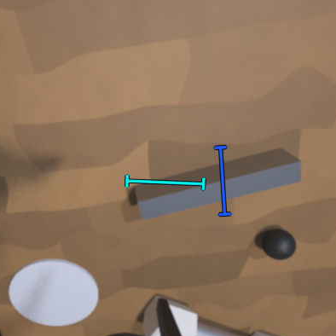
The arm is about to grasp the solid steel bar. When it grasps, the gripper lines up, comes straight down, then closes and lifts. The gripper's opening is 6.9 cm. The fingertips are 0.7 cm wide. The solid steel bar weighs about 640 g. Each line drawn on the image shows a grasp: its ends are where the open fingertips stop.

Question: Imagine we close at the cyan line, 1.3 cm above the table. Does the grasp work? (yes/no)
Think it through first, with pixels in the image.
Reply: Open fingertips: (127, 180) and (203, 183)
Way in: a finger hits the solid steel bar at (210, 190).
Answer: no
